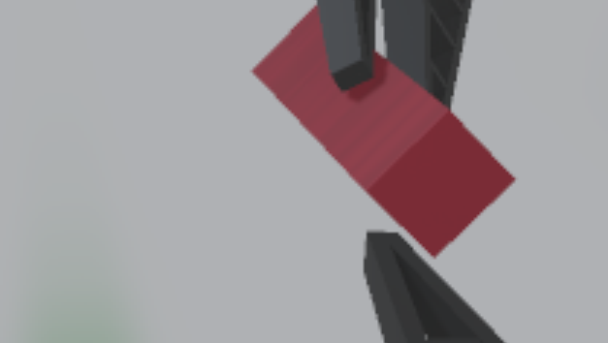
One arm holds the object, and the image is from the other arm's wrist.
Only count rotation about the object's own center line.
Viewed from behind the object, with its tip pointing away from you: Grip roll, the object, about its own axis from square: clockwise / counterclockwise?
Clockwise
